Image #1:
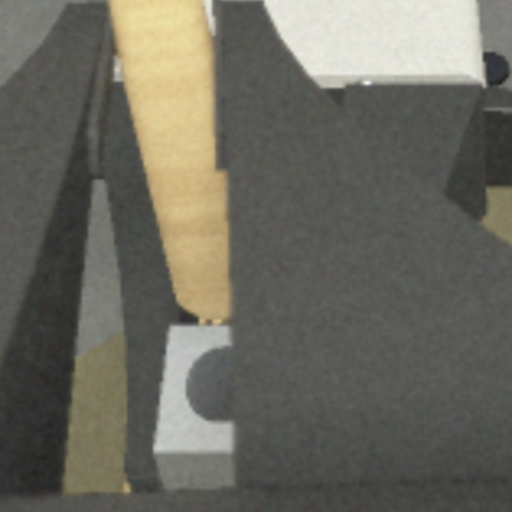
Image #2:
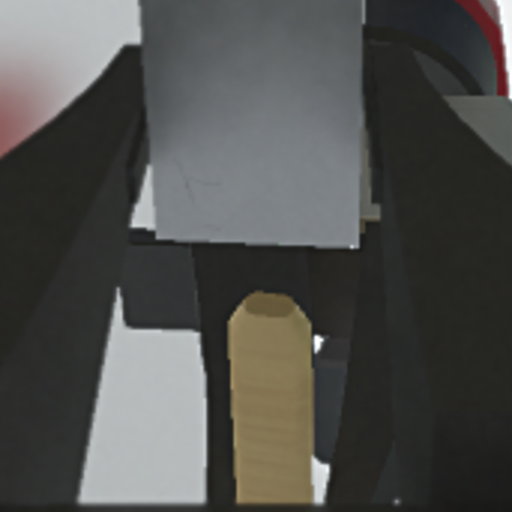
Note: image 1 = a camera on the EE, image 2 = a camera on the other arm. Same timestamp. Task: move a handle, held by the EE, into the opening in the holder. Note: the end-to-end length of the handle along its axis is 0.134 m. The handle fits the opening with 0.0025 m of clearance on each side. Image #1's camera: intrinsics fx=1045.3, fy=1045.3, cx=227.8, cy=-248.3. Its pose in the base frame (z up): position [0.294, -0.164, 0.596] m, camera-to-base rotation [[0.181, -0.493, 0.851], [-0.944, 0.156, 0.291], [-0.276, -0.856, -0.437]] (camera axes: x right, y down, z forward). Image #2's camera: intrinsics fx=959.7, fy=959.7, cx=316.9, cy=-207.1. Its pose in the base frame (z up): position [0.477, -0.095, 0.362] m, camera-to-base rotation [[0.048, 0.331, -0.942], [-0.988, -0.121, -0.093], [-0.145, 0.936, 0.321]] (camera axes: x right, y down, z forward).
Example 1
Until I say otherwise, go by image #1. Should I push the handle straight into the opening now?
Not yet. Turn the handle 5 degrees clockwise, as seen from its back end. Then guide it straight in.

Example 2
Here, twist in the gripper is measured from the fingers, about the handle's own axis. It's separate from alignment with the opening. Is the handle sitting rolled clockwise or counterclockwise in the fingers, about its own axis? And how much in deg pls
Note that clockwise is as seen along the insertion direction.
0 degrees

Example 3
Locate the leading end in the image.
[220, 305]

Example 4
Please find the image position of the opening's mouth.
[239, 383]

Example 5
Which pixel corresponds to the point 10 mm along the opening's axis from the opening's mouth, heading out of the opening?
[231, 342]

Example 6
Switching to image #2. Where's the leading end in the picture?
[269, 305]

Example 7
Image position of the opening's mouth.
[265, 189]

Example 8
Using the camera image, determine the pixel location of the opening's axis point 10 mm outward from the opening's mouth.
[267, 251]

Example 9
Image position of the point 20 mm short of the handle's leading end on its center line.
[272, 414]

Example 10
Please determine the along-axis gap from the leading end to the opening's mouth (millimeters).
20.1

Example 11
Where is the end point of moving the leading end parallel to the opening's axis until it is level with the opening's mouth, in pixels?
[266, 183]

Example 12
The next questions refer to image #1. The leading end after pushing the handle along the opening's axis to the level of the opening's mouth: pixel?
[239, 390]
